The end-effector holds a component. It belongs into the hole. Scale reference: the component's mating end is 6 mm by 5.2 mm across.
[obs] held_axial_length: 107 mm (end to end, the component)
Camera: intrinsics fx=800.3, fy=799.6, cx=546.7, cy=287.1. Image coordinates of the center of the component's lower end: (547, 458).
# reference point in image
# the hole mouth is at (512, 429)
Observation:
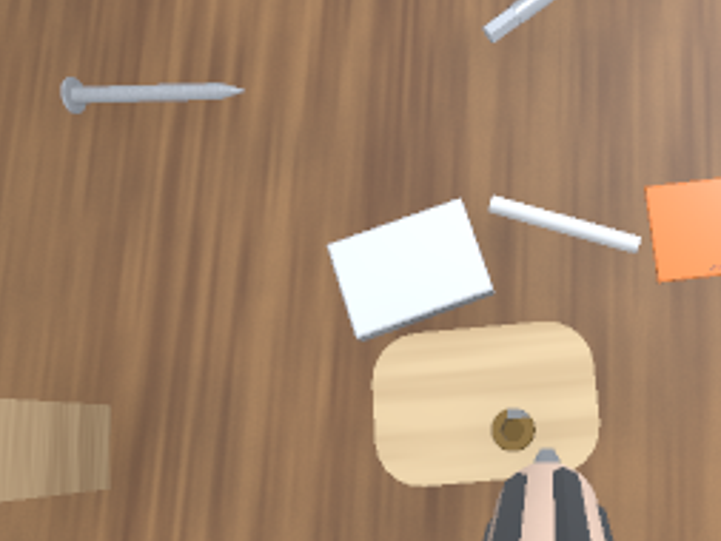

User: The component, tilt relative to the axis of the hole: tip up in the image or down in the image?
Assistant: Up

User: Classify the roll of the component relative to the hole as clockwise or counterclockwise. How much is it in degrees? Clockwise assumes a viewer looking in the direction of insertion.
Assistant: Unclear from this view: somewhere between 26.0° clockwise and 3.0° counterclockwise. A closer look or another angle would help.

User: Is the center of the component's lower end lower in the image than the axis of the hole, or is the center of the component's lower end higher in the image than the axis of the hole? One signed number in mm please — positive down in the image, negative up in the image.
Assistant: 7

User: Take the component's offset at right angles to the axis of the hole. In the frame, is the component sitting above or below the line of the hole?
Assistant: Below
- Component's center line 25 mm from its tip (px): (547, 482)

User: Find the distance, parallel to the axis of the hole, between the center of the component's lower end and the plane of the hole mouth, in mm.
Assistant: Hard to tell from nearly end-on: about 0 to 9 mm. A side view would settle it.
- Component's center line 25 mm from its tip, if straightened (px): (543, 461)
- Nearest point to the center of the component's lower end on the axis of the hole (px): (511, 429)
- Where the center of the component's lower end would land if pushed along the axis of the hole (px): (547, 457)
